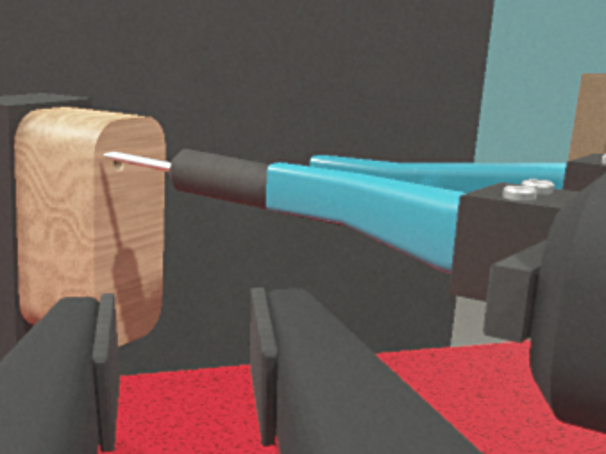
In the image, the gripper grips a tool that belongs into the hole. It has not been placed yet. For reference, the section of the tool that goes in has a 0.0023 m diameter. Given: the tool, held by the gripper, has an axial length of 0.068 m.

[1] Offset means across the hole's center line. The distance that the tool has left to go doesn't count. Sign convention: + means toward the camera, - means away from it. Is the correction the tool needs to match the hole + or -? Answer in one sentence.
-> The correction is -.
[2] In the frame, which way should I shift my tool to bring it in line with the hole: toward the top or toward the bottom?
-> bottom
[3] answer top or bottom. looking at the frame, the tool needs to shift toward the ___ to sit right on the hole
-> bottom
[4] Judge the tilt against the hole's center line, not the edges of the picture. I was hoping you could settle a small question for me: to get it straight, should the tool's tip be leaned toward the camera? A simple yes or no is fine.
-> No
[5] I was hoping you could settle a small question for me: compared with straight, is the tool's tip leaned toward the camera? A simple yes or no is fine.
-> Yes
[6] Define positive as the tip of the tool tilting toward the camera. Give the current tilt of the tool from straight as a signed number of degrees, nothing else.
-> 7
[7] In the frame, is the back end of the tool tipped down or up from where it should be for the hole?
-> down
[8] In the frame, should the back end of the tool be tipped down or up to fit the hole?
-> up
